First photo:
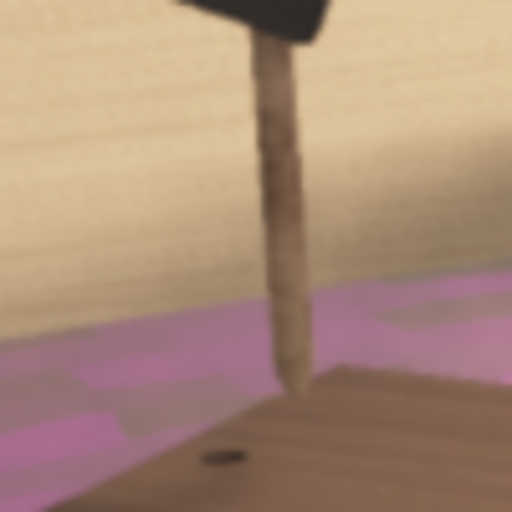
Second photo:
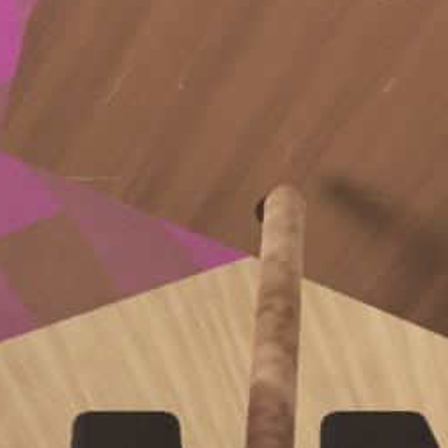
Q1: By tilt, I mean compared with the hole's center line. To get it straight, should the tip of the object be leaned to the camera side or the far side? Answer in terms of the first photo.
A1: Lean it 3° to the far side.
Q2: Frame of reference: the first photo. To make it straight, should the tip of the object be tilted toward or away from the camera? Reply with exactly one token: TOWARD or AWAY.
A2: AWAY
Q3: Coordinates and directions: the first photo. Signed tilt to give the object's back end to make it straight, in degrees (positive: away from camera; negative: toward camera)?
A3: -3°
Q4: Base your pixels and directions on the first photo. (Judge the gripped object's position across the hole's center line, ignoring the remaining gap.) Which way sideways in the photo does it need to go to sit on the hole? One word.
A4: left
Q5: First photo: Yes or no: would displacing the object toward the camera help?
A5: No
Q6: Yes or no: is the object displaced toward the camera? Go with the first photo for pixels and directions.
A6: Yes
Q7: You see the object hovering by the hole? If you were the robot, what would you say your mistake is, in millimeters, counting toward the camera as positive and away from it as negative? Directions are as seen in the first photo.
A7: +2.0 mm
